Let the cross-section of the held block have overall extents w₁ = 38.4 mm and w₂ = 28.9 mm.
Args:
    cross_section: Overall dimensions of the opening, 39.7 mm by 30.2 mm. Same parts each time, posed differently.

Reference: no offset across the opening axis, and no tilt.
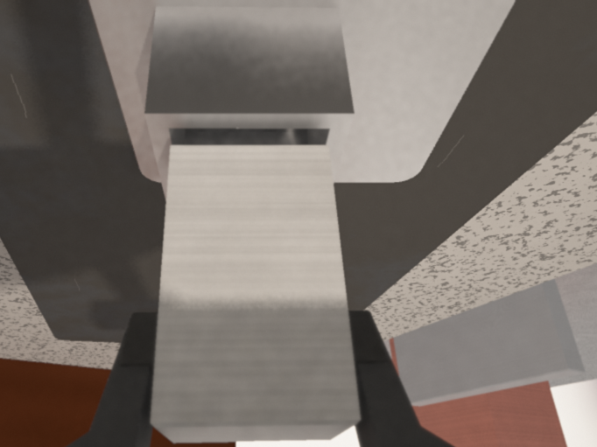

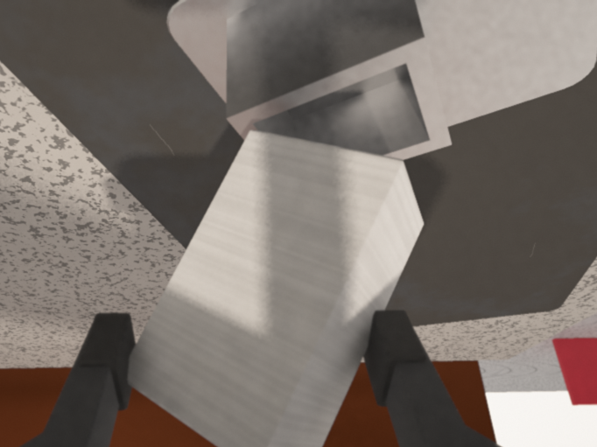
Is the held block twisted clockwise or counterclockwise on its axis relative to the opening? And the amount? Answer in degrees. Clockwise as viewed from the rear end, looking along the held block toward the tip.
clockwise, 3 degrees
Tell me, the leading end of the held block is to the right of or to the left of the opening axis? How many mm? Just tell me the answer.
left, 2.5 mm
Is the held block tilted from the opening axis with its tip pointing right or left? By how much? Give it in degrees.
right, 31 degrees
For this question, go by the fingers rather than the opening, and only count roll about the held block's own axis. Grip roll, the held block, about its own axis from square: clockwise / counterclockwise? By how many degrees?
counterclockwise, 31 degrees
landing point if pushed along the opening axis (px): (332, 118)
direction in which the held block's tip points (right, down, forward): [0.45, -0.88, 0.15]

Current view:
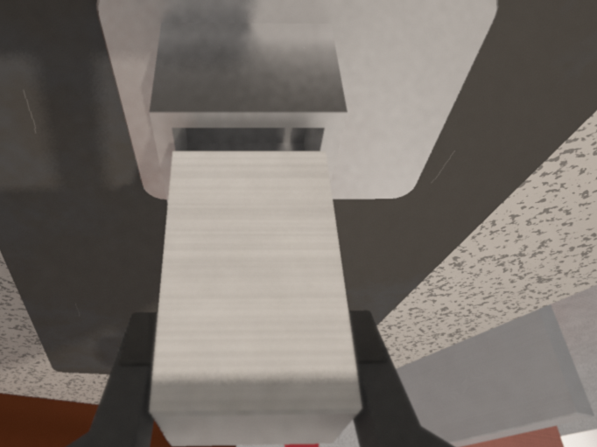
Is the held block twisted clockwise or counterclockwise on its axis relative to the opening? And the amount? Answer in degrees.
0 degrees
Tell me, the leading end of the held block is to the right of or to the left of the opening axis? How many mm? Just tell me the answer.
right, 0.1 mm
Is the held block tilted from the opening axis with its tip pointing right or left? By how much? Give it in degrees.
0 degrees
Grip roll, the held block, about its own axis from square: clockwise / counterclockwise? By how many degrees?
0 degrees
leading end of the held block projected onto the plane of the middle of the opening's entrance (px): (248, 167)
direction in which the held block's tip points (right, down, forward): [-0.02, -0.85, 0.52]

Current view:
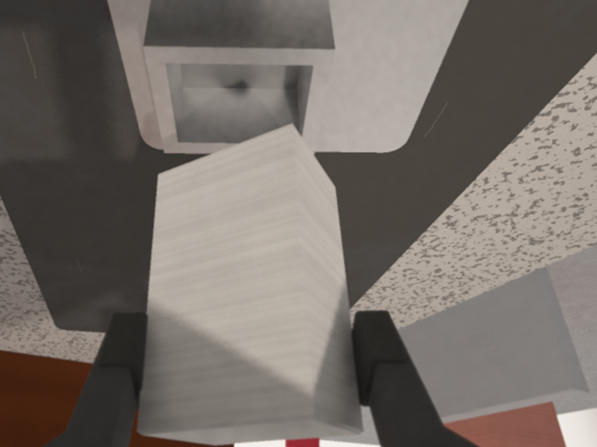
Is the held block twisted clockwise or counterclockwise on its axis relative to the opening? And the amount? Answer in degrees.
counterclockwise, 30 degrees
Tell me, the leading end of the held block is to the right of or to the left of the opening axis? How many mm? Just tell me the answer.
right, 2.8 mm
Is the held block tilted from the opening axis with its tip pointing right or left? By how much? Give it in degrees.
left, 1 degree
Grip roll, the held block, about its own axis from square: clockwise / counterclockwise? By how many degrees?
counterclockwise, 30 degrees
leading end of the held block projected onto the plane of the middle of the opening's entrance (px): (248, 109)
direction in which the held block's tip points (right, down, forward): [-0.02, -0.90, 0.44]

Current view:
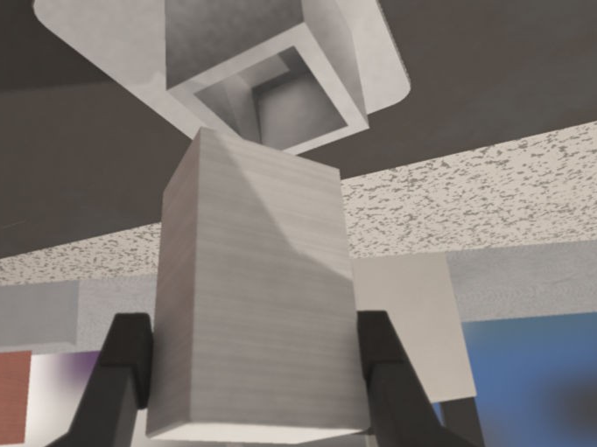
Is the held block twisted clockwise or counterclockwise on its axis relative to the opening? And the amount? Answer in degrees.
counterclockwise, 33 degrees
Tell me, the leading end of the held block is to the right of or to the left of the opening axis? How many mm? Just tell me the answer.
left, 9.4 mm
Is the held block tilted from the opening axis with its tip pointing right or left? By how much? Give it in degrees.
right, 3 degrees
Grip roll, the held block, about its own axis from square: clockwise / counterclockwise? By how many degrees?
clockwise, 25 degrees
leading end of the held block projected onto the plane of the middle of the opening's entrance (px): (243, 109)
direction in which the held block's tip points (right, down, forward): [-0.02, -0.90, 0.44]

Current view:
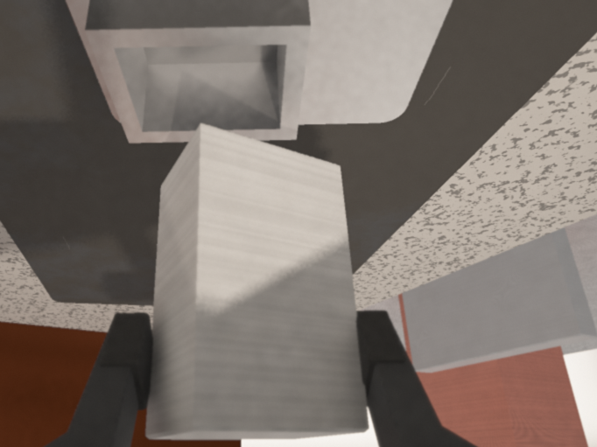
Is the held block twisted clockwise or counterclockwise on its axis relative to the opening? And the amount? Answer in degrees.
clockwise, 28 degrees
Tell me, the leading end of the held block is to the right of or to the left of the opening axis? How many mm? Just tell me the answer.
right, 10.9 mm
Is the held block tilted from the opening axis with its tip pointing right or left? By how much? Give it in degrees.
0 degrees
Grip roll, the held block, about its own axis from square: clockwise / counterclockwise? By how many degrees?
clockwise, 26 degrees
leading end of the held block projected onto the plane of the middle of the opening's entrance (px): (246, 120)
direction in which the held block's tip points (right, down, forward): [-0.02, -0.92, 0.39]

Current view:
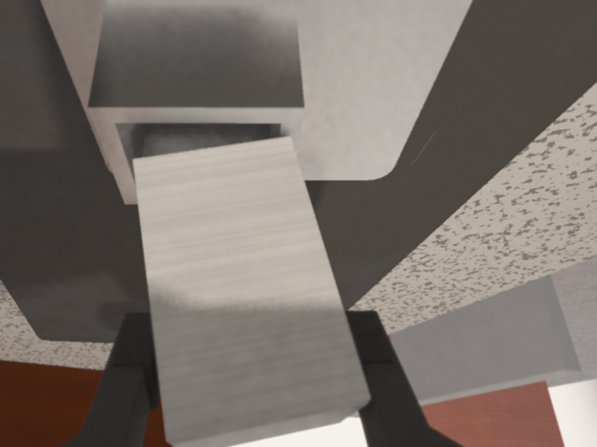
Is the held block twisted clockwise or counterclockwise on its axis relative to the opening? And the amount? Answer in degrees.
0 degrees
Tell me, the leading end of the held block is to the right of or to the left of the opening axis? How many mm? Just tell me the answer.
right, 3.5 mm
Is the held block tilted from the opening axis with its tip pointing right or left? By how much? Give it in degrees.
left, 10 degrees
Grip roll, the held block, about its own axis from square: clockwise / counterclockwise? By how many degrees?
0 degrees
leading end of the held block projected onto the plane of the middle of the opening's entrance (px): (215, 169)
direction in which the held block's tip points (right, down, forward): [-0.20, -0.88, 0.43]

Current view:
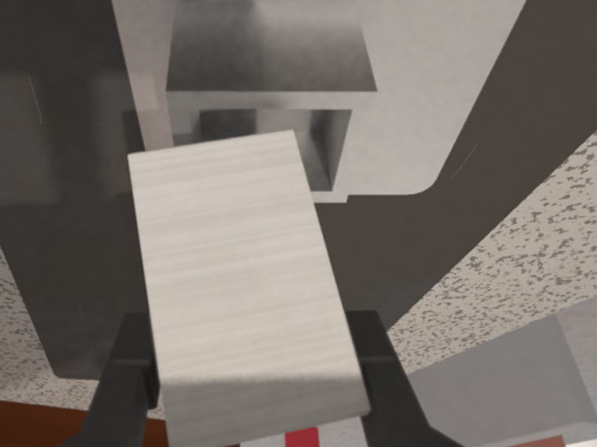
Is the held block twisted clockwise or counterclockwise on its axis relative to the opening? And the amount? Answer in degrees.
0 degrees
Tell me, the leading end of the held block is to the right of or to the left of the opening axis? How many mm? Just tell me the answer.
left, 14.5 mm
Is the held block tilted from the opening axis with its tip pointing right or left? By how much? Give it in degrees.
left, 11 degrees
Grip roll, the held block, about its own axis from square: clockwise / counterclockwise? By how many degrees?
clockwise, 1 degree
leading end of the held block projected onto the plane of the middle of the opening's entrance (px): (213, 152)
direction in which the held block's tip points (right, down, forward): [-0.20, -0.93, 0.32]
